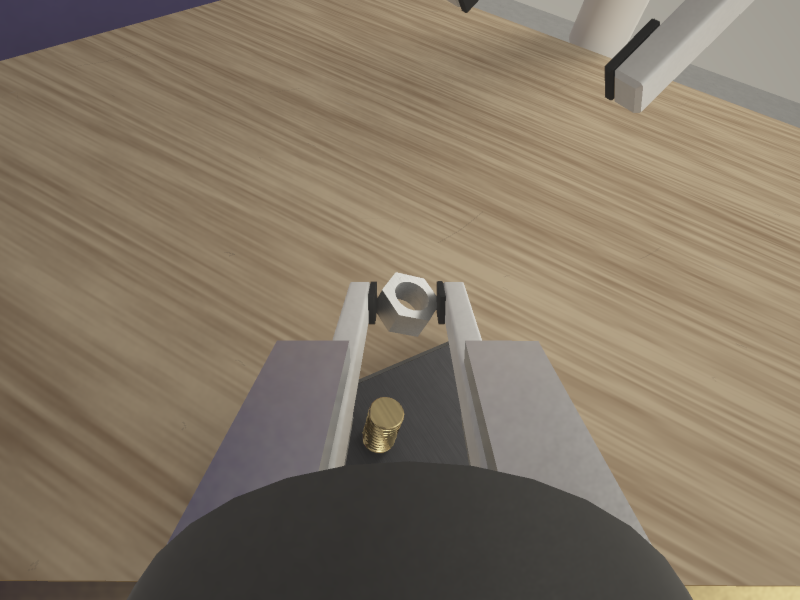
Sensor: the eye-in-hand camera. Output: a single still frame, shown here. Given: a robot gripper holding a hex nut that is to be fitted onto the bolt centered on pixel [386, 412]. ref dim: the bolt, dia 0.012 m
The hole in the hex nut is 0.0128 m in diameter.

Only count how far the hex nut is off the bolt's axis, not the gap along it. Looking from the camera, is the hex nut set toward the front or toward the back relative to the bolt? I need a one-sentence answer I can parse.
It is set toward the back.

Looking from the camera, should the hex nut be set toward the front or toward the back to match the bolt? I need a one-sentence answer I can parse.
It should be set toward the front.

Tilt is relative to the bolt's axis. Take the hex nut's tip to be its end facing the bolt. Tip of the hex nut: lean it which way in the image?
Right
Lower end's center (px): [401, 313]
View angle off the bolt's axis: 30°
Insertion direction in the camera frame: [-0.18, 0.66, 0.73]
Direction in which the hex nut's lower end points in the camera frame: [-0.37, 0.60, 0.71]
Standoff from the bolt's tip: 9.3 mm
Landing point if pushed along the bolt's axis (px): [396, 328]
